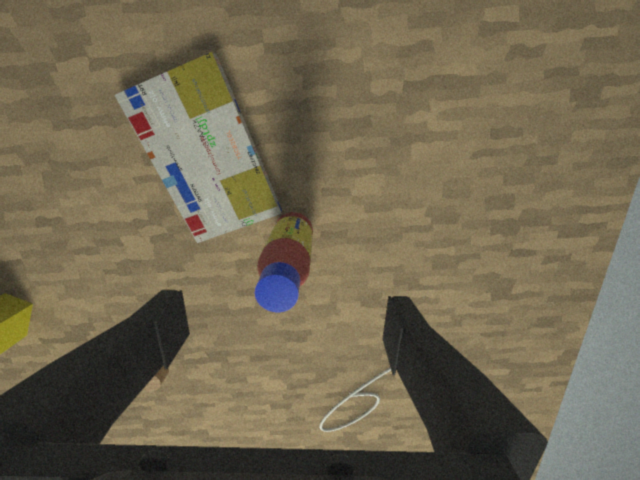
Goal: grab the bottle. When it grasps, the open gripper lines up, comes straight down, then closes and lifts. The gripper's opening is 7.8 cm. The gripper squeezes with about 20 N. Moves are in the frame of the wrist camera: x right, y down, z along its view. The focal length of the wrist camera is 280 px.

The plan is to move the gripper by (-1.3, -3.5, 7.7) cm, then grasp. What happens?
The fingers miss it, and close on air.

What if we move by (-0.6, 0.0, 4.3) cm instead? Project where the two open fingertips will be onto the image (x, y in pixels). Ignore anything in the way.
(212, 292) and (355, 296)

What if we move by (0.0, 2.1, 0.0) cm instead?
(186, 365) and (385, 370)

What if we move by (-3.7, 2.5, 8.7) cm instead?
(192, 315) and (303, 318)

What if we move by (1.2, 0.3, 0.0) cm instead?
(216, 319) and (415, 324)

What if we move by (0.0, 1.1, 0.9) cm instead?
(196, 333) and (380, 338)

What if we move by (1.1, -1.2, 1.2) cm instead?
(223, 278) and (403, 283)

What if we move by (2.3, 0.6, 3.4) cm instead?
(263, 307) and (414, 311)

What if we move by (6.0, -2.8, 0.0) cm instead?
(340, 241) and (538, 247)
